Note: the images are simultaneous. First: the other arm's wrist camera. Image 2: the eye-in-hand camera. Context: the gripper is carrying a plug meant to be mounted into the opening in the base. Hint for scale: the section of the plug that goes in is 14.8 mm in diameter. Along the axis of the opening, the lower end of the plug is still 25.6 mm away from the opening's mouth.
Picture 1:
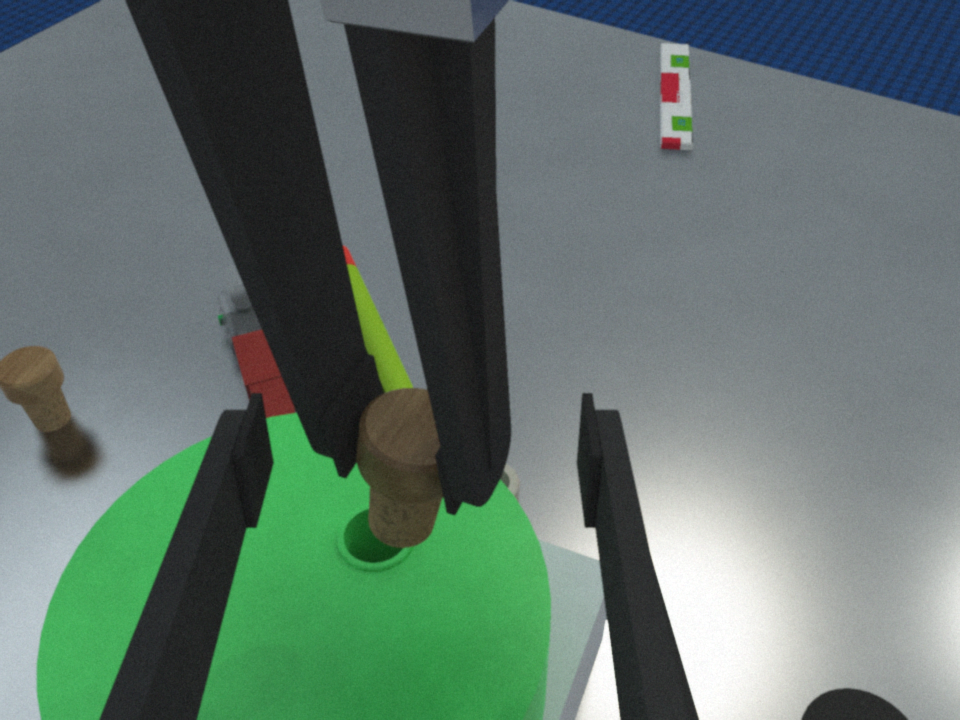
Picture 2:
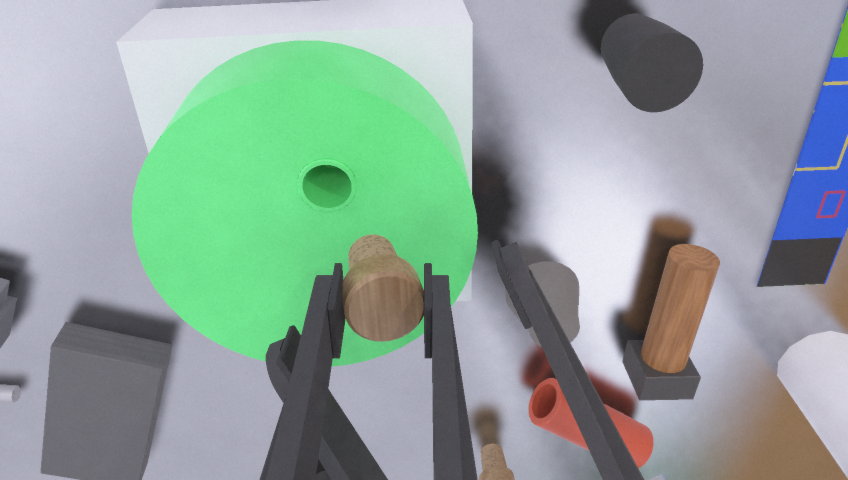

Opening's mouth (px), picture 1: (376, 534)
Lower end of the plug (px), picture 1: (401, 520)
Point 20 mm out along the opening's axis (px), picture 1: (367, 482)
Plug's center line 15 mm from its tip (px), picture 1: (409, 473)
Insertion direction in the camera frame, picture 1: [0.02, 0.70, 0.72]
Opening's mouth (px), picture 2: (327, 186)
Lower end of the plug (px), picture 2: (371, 255)
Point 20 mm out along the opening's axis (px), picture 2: (322, 220)
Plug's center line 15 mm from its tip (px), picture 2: (378, 281)
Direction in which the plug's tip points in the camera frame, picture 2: [-0.20, -0.44, 0.87]
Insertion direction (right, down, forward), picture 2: [-0.06, -0.55, 0.84]
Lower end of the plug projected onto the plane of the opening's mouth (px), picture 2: (372, 209)
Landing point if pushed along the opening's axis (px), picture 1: (410, 586)
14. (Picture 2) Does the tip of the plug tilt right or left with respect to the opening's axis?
Left
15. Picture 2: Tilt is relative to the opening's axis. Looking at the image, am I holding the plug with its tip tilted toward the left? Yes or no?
Yes
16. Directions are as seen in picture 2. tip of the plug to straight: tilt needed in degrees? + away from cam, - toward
-7°
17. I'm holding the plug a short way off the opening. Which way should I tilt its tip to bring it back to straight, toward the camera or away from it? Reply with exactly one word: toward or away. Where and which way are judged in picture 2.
toward
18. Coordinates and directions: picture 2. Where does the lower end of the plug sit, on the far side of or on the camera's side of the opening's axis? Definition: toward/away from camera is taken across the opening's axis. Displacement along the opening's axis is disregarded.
Far side
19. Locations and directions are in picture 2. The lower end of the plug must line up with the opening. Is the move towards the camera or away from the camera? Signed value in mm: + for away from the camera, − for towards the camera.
-7
